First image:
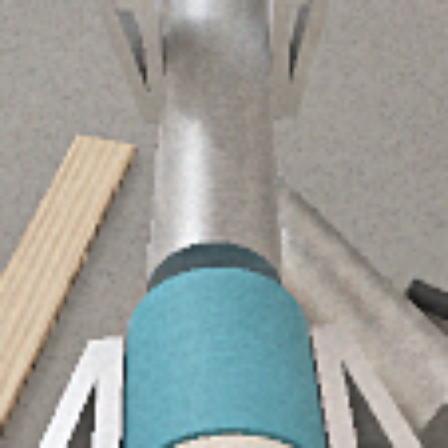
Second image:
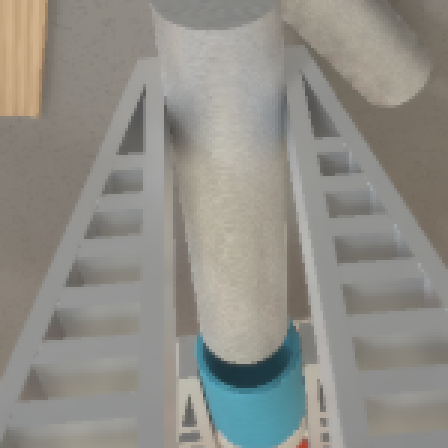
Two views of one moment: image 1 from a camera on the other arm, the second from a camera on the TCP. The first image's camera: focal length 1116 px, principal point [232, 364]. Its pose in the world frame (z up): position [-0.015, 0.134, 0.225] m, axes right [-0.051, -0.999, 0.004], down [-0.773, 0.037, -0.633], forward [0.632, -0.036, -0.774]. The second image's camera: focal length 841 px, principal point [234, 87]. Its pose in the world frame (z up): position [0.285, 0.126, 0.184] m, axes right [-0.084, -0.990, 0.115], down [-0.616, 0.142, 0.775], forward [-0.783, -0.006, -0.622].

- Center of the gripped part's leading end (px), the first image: [215, 298]
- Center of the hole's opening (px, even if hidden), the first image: [217, 337]
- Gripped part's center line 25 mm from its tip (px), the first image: [216, 200]
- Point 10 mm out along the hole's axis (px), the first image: [214, 292]
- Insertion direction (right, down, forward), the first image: [0.05, 0.68, -0.73]
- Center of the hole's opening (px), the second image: [247, 345]
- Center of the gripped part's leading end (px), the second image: [243, 323]
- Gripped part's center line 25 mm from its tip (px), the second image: [238, 261]
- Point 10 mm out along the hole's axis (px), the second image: [243, 323]
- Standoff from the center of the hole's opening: 9.2 mm
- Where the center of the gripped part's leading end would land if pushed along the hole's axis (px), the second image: [247, 343]
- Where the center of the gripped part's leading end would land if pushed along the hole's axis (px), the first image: [217, 339]

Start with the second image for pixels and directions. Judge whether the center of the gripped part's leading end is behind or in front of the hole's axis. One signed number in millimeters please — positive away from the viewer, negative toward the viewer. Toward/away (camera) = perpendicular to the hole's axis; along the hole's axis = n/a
0.4

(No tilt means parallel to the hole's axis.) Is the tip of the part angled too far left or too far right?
Too far left

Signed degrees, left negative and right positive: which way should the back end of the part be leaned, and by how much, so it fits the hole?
-3°

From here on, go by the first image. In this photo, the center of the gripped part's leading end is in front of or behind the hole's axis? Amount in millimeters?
Behind, 0.4 mm
